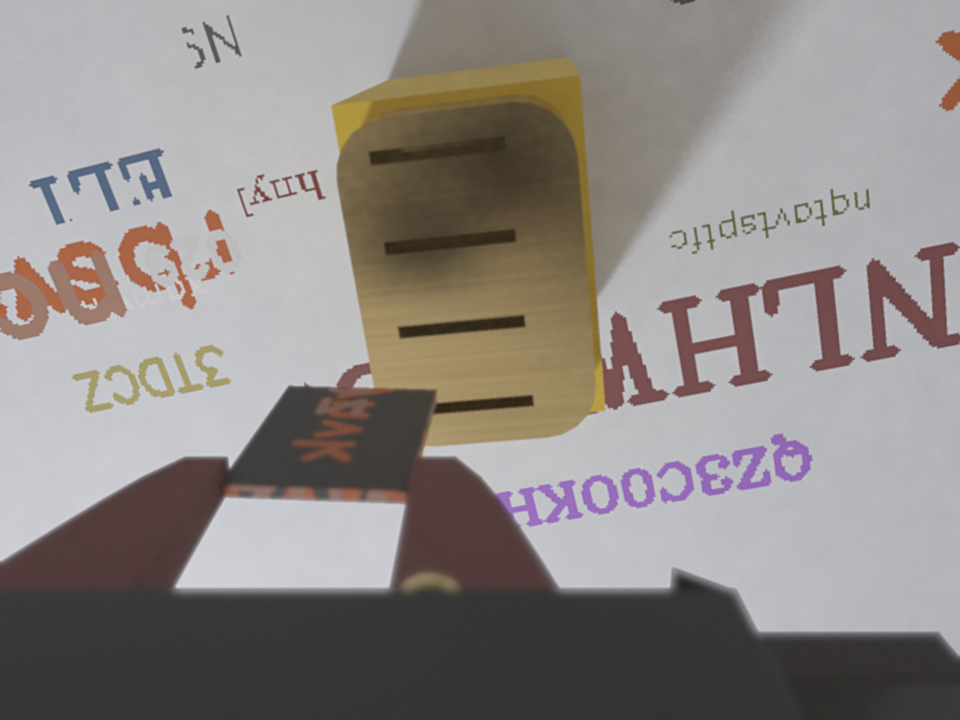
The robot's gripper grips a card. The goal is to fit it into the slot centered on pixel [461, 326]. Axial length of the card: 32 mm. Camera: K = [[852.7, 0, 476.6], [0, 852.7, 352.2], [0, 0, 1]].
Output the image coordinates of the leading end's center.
(362, 393)
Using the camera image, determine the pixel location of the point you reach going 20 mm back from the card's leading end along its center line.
(334, 450)
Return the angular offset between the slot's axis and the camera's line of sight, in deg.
21
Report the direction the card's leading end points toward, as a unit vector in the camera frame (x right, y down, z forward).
[0.07, -0.35, 0.93]
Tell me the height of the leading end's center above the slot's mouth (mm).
29.0
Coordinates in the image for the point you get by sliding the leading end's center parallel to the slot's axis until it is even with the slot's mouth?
(391, 330)
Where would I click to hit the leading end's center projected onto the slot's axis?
(446, 389)
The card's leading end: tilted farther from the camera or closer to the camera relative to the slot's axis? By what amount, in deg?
1 degree farther
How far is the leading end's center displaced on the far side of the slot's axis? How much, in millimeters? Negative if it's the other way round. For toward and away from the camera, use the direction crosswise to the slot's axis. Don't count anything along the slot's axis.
5.5
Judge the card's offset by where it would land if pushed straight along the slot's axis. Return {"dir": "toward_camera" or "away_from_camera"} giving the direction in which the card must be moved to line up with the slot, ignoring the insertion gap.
{"dir": "toward_camera"}
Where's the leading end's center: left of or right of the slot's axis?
Left
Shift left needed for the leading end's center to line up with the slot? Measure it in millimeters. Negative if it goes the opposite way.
-12.3
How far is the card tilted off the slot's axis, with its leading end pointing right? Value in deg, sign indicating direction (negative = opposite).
1
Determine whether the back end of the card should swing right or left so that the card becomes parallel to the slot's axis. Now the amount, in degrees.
1 degree right
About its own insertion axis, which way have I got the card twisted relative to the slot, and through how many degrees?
Clockwise, through 7 degrees.
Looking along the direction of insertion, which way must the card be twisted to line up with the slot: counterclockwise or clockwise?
counterclockwise
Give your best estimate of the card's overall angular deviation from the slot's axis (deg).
1
